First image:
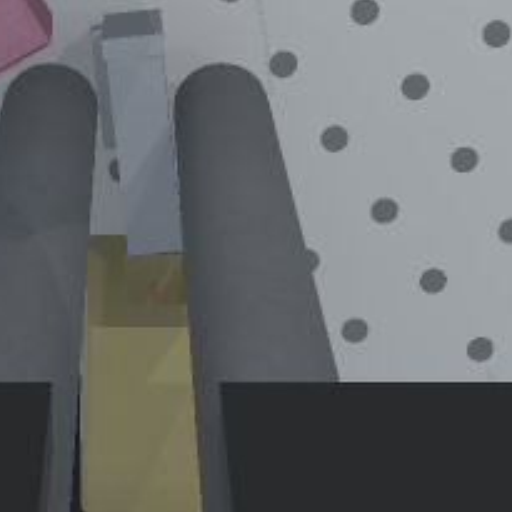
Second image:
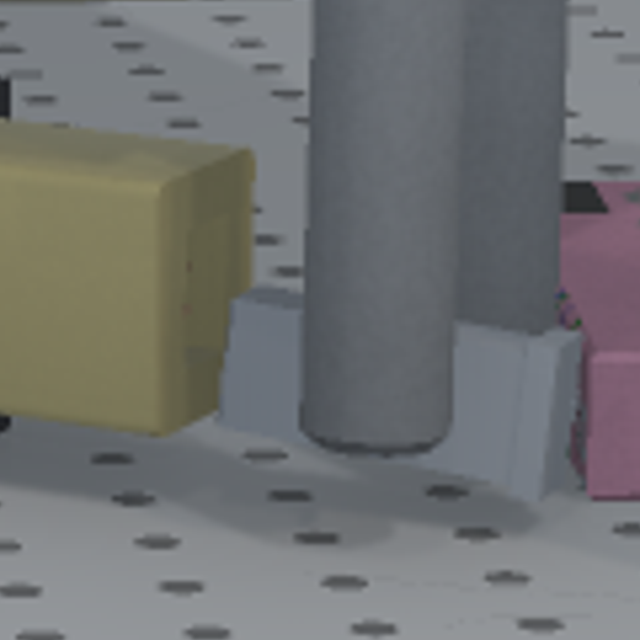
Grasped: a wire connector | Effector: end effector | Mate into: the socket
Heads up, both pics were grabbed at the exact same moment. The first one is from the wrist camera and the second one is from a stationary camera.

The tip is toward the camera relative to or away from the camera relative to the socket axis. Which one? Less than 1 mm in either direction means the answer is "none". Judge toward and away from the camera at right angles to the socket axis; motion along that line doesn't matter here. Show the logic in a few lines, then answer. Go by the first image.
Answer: The first image: tip at [155, 237], socket at [156, 278]
The second image: tip at [235, 354], socket at [206, 291]
Let g be the gap along the axis, d the offset away from the first image's camera, and s the offset to the right in the first image
s ≈ -0.3 mm
In the first image it looks 4.0 mm out along the axis: 0.87 g + 0.49 d = 4.0
In the second image it looks 4.0 mm across the axis (down is positive): 0.98 d + 0.18 s = 4.0
Solving: g = 2.3 mm, d = 4.1 mm
Answer: away

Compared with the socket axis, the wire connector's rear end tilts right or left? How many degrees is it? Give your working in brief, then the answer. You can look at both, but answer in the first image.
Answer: Tip at [155, 237]
20 mm back along its center line: [134, 49]
If it were straight, that would be at [163, 53]
The difference has a component of 29.0 px left
At about 9.89 px/mm, that's 29.0 / 9.89 = 2.9 mm
Its rear end leans asin(2.9 / 20) = 8° that way, so its tip points right
Answer: 8° left

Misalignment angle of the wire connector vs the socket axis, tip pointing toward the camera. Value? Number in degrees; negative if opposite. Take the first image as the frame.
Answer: 5

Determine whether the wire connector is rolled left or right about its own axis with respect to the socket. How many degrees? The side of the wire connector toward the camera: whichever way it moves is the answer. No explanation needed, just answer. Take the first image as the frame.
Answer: 3° left
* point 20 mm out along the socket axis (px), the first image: [164, 90]
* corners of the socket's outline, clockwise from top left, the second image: [185, 231], [227, 213], [226, 351], [184, 370]
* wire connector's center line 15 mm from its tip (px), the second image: [449, 396]
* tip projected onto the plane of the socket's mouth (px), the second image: [205, 350]
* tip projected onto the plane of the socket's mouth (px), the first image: [154, 257]
